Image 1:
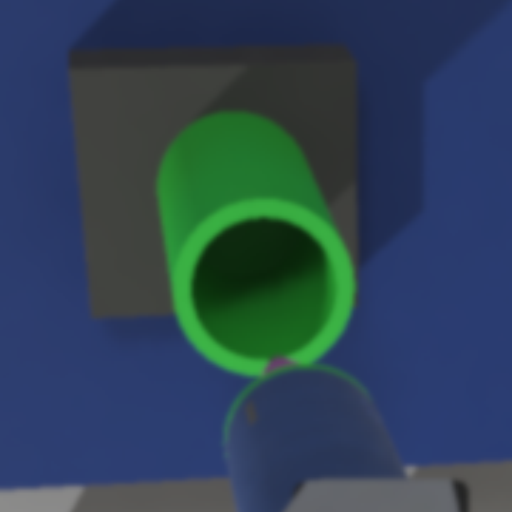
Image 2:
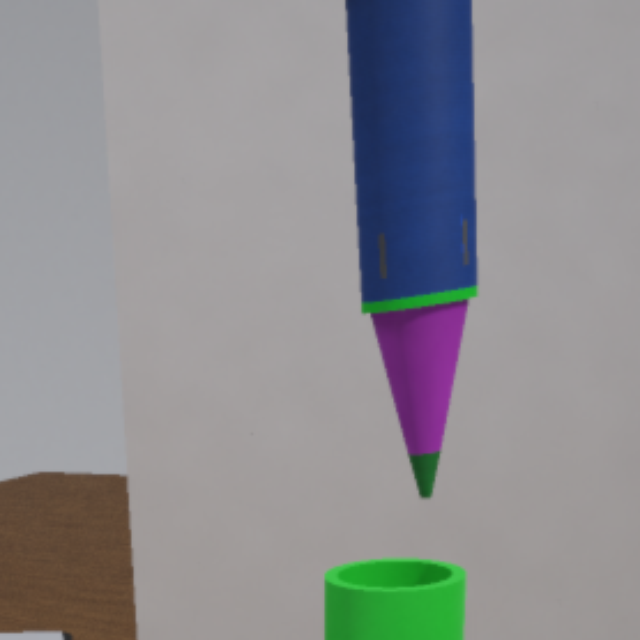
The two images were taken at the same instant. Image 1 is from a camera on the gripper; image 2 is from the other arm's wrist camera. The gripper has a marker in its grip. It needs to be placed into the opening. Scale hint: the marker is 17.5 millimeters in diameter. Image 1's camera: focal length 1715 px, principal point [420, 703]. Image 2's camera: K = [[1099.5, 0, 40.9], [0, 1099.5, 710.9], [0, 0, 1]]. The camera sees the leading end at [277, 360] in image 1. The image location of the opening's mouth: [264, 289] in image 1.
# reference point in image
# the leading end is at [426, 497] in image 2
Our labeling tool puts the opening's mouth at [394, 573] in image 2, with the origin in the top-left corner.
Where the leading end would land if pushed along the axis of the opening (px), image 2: [423, 571]
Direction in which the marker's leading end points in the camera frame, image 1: [-0.17, -0.46, 0.87]
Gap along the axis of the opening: 12.8 mm
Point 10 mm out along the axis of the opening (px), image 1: [271, 315]
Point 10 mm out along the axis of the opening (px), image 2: [395, 516]
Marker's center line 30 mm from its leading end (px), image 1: [303, 439]
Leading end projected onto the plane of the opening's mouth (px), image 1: [267, 326]
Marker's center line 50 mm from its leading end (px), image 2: [414, 173]

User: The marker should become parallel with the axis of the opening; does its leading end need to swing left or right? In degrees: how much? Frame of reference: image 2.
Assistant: Left, 3.6 degrees

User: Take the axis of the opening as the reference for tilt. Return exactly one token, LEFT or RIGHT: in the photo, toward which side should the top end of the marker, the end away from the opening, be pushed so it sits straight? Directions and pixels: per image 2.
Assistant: RIGHT

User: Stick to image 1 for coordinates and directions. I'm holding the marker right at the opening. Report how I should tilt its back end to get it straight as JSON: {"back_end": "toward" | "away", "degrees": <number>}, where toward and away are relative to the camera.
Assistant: {"back_end": "away", "degrees": 3.6}

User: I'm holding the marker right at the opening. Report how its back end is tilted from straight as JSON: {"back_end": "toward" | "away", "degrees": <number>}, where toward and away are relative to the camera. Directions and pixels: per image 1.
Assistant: {"back_end": "toward", "degrees": 3.6}

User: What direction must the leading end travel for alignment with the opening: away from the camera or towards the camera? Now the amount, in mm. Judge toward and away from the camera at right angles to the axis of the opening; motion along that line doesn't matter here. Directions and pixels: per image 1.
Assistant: Towards, 4.9 mm

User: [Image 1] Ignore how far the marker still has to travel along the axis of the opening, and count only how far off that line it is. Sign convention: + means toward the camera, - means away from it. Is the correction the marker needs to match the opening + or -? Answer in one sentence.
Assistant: The correction is +.
